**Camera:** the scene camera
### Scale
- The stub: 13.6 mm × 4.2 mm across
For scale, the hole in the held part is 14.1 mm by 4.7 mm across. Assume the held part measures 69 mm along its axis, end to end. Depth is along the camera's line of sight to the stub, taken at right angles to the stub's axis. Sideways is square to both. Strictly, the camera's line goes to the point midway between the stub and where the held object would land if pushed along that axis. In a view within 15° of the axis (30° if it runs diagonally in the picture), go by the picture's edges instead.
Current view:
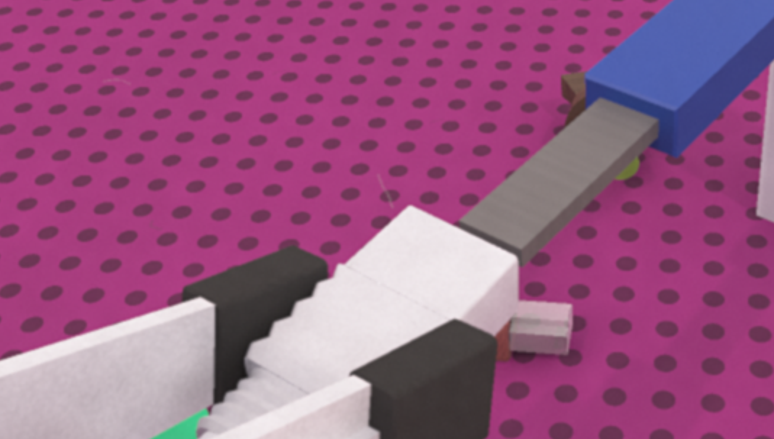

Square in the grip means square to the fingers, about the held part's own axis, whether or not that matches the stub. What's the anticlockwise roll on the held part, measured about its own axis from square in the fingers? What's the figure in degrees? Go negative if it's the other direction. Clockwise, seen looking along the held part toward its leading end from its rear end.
-8
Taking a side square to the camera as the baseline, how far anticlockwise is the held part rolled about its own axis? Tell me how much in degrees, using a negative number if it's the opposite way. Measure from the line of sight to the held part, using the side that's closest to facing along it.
31
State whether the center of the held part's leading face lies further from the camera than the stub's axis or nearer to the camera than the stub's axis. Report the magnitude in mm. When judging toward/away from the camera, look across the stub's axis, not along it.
Further, 0.8 mm
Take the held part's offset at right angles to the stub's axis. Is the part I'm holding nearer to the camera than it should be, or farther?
It's farther than it should be.
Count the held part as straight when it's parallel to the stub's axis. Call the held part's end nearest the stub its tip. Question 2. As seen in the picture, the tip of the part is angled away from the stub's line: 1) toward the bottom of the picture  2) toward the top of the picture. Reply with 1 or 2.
2
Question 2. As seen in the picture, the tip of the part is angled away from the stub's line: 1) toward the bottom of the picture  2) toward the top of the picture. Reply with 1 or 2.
2
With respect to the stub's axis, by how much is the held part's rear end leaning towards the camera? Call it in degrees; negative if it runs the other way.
1
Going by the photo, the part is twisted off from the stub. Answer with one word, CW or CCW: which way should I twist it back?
CCW
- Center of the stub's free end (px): (490, 243)
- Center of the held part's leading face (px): (463, 257)
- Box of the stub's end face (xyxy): [458, 220, 522, 267]
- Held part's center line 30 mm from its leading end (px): (349, 372)
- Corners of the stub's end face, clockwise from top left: (458, 220), (521, 249), (522, 267), (460, 238)
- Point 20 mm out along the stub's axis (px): (415, 312)
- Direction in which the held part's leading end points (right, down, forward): [0.54, -0.52, 0.66]
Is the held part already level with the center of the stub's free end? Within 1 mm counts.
No
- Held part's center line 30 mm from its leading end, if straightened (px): (343, 366)
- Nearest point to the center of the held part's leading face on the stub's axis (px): (470, 261)
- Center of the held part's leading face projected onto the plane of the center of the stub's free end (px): (483, 239)
